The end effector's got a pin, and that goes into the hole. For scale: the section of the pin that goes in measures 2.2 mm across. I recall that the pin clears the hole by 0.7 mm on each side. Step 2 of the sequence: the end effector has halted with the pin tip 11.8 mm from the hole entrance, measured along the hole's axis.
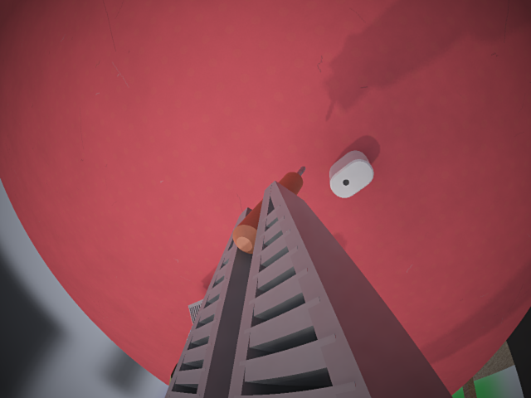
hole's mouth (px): (346, 182)
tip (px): (304, 166)
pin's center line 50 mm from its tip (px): (267, 214)
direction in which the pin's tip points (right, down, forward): [0.33, -0.40, 0.85]
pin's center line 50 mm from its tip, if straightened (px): (291, 229)
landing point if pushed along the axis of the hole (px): (306, 158)

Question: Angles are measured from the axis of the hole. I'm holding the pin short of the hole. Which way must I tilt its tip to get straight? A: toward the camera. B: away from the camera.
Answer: A

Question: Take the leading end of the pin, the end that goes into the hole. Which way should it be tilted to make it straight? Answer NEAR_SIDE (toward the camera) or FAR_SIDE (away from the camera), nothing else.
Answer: NEAR_SIDE

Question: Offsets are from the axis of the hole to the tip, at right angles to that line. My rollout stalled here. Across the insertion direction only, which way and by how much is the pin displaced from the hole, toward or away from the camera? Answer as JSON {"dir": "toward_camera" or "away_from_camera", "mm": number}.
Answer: {"dir": "toward_camera", "mm": 13.7}

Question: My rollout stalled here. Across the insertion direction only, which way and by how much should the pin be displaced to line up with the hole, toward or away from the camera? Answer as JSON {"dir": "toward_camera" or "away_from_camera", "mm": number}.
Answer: {"dir": "away_from_camera", "mm": 13.7}

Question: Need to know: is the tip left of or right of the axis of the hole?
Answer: left

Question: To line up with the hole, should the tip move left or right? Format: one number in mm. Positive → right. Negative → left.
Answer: 20.1
